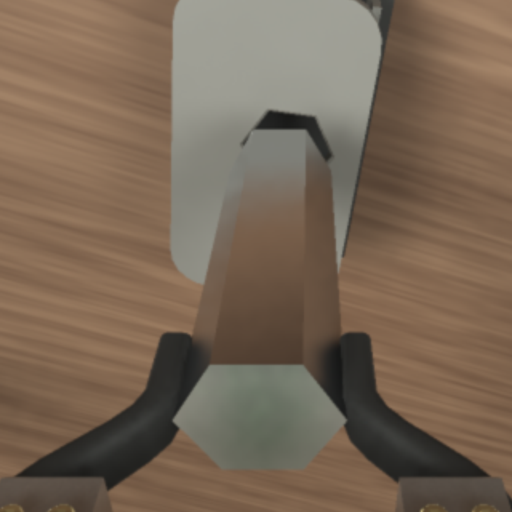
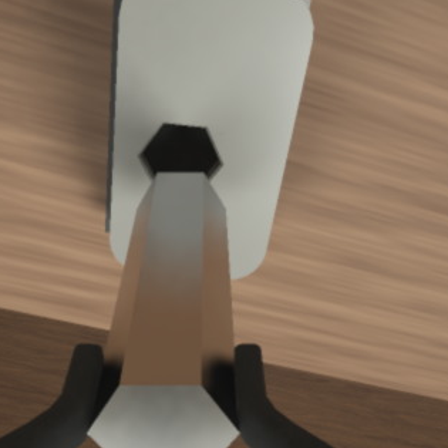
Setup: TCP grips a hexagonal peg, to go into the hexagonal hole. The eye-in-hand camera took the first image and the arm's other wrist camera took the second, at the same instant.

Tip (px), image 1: (280, 170)
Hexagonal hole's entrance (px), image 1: (287, 151)
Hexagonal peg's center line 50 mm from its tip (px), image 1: (273, 253)
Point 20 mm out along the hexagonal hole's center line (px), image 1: (282, 174)
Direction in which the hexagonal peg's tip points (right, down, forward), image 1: [0.00, -0.56, 0.83]
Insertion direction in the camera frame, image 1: [0.05, -0.56, 0.83]
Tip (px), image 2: (181, 208)
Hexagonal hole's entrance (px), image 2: (180, 160)
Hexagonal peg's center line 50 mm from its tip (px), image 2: (175, 283)
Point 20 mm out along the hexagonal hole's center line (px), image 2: (181, 180)
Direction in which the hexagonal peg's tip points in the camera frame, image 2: [0.00, -0.56, 0.83]
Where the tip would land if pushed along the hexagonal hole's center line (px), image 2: (180, 175)
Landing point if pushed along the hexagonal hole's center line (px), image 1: (287, 134)
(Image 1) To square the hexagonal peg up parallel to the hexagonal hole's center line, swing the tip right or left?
Right
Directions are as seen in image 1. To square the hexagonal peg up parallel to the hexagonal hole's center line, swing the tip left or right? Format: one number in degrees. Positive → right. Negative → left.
3
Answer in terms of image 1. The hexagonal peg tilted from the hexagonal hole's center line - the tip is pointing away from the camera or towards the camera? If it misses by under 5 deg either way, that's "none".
none
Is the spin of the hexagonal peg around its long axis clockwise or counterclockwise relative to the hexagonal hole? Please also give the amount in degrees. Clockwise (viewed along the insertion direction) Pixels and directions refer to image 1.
Counterclockwise, 7 deg
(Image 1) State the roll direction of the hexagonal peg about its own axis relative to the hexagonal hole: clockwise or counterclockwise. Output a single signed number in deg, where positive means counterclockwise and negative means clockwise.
7
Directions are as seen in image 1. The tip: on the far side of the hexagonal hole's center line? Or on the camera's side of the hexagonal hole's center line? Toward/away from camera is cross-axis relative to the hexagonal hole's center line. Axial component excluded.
Camera's side
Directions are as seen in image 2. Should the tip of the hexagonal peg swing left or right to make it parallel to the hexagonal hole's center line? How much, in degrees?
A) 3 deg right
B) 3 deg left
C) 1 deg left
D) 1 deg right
B
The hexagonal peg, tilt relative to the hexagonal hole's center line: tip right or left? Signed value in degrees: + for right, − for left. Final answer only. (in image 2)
3
